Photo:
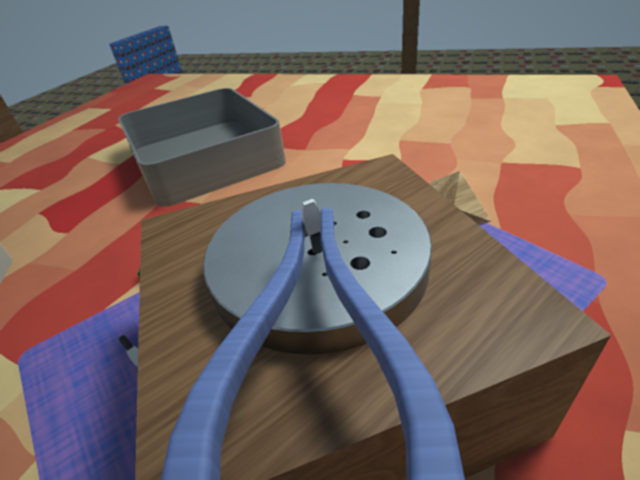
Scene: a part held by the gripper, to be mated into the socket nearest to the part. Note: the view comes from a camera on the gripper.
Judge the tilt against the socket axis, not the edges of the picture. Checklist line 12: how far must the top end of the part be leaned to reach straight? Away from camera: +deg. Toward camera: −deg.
19.8°

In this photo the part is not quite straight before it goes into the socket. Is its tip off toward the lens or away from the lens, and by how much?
Away from the lens, 19.8°

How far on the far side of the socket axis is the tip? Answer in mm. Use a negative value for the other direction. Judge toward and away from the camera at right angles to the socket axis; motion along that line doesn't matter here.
-2.5

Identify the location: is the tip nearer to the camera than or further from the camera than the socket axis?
Nearer

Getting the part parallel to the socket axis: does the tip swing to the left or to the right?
Left

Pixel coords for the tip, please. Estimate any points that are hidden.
(317, 249)

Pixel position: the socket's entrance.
(312, 252)

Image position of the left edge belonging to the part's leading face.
(312, 250)

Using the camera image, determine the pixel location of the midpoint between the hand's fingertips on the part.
(312, 214)

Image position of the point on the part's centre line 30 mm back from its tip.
(309, 205)

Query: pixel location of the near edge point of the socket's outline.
(313, 255)

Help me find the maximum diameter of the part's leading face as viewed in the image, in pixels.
11 px

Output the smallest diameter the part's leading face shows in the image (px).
9 px

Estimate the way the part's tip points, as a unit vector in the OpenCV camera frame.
[0.10, 0.52, 0.85]

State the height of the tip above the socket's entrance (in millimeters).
3.2 mm

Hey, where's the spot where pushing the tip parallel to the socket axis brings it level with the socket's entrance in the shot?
(318, 255)

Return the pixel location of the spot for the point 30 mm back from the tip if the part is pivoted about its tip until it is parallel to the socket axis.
(309, 186)
